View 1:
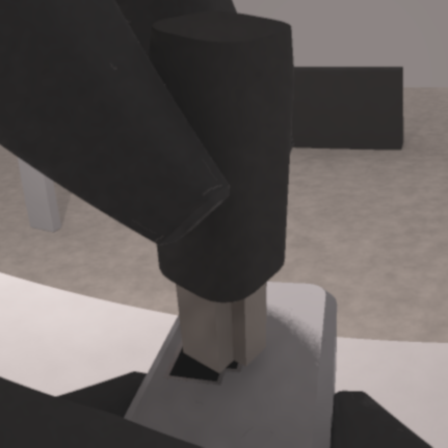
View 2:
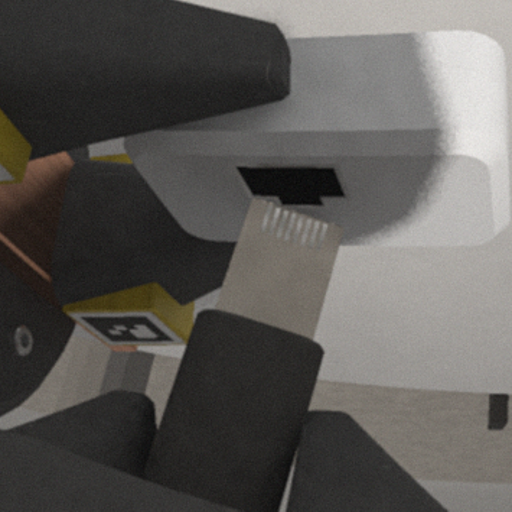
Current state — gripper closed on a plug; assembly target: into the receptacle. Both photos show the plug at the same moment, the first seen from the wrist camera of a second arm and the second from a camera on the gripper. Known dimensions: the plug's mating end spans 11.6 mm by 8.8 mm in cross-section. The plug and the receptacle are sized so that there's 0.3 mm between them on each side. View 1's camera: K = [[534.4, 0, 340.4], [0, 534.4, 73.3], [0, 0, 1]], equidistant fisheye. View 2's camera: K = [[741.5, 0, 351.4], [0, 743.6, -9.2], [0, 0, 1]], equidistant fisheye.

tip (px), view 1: x=225, y=341
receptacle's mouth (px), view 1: x=202, y=354
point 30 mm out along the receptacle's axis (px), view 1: x=184, y=170
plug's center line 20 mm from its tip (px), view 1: x=221, y=233
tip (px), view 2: x=294, y=219
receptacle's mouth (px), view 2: x=291, y=182
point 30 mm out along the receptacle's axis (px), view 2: x=248, y=423
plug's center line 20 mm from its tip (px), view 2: x=247, y=371
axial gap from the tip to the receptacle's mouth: 3.1 mm
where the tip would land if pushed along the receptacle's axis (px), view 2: x=298, y=197
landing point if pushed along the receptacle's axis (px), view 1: x=227, y=357
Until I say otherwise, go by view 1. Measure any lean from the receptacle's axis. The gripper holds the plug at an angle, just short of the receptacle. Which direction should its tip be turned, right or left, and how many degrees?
Right, 1.6 degrees
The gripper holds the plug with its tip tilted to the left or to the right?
The tip is tilted to the left.
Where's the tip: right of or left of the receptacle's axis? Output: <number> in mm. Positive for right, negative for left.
3.7
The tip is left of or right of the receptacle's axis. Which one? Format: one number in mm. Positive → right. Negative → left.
3.7
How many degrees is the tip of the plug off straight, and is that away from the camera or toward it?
9.6°, away from the camera
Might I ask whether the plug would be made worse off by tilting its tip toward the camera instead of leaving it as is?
No
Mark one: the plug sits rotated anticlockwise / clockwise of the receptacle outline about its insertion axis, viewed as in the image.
clockwise
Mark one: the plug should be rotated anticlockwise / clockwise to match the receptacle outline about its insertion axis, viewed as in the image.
anticlockwise
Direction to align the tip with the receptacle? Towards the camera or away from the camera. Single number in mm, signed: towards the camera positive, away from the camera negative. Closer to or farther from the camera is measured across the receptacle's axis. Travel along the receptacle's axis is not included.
-1.2
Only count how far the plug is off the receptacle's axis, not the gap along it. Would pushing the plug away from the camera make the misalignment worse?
No
